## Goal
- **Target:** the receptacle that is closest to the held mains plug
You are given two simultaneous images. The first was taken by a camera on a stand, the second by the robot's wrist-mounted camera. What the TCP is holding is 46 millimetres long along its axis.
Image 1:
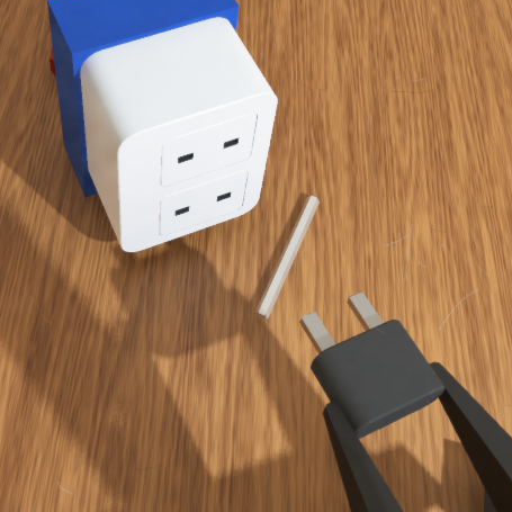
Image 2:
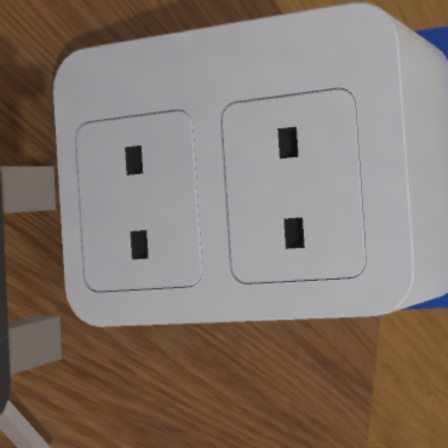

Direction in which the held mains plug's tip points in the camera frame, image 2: [0.32, -0.06, 0.95]
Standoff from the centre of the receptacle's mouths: 85 mm
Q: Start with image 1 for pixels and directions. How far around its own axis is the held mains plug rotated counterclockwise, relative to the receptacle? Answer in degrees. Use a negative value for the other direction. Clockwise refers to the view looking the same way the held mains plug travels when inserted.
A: -4.3
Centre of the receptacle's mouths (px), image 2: (291, 187)
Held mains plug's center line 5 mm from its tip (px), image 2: (24, 266)
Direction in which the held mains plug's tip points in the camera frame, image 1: [-0.42, -0.70, 0.58]
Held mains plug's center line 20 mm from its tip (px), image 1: (359, 350)
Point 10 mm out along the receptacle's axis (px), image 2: (272, 186)
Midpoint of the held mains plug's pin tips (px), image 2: (48, 262)
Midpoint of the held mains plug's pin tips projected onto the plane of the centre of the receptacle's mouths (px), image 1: (237, 140)
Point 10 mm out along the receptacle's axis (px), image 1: (217, 168)
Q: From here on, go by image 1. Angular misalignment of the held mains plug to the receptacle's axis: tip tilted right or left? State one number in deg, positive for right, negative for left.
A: -3.2
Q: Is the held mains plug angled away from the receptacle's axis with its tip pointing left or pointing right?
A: Left
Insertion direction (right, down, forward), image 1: [-0.37, -0.72, 0.59]
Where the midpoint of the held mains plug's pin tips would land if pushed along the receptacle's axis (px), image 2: (296, 245)
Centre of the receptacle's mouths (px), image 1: (208, 150)
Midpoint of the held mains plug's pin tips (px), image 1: (330, 305)
